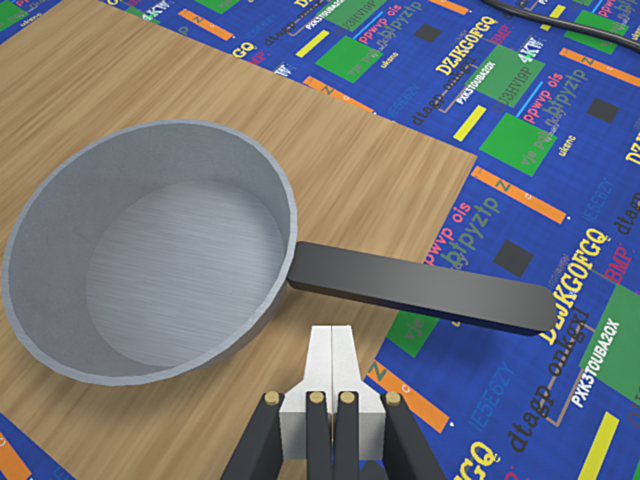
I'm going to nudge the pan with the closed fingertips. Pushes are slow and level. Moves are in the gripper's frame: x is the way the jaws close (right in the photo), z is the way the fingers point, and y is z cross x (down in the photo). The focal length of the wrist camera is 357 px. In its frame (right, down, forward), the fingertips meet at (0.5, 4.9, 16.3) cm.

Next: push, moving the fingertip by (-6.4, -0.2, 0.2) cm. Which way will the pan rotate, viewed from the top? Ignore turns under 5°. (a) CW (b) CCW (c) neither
a

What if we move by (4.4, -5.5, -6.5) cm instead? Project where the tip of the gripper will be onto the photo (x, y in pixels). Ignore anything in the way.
(530, 350)

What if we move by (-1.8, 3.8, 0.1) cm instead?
(296, 405)
